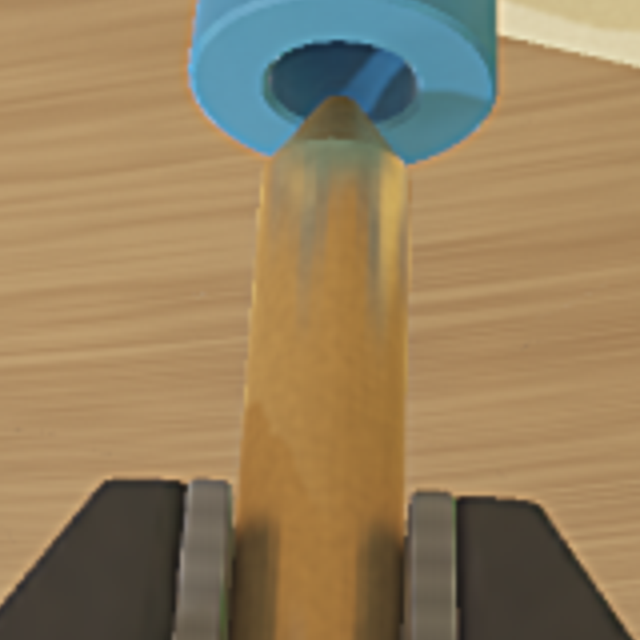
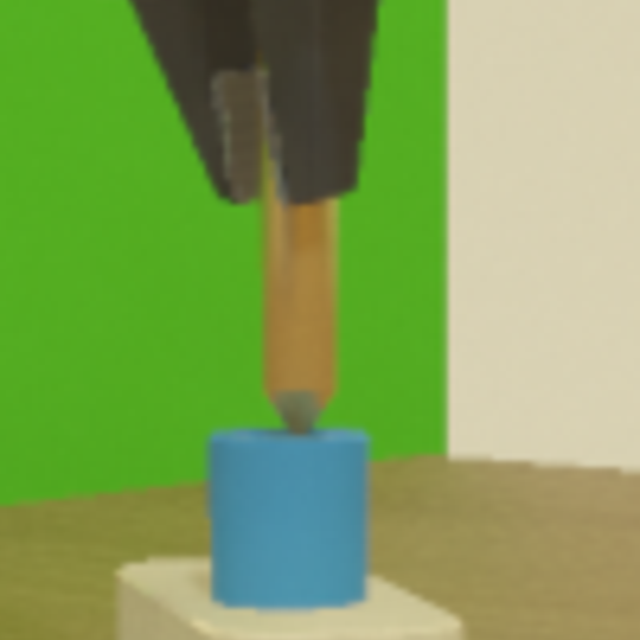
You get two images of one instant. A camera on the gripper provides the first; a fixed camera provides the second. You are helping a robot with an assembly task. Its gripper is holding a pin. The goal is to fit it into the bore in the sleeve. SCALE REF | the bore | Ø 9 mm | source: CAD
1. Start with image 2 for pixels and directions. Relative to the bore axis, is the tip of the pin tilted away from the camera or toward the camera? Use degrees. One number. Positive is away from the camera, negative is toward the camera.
0.0

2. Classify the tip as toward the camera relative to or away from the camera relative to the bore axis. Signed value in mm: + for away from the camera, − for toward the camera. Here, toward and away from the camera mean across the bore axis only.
+0.7

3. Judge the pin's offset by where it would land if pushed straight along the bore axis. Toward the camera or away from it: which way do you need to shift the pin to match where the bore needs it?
Toward

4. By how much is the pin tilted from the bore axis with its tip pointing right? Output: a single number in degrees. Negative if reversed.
0.0
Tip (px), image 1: (340, 107)
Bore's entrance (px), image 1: (342, 90)
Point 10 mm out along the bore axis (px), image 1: (335, 234)
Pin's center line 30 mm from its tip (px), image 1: (317, 583)
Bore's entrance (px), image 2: (288, 434)
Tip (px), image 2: (299, 432)
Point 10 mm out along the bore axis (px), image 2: (287, 348)
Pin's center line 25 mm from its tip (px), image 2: (298, 217)
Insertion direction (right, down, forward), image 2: [0.00, 0.98, 0.20]
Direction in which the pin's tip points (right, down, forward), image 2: [0.00, 0.98, 0.20]
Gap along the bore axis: 0.2 mm
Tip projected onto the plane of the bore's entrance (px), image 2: (299, 434)
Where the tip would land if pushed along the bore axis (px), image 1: (340, 105)
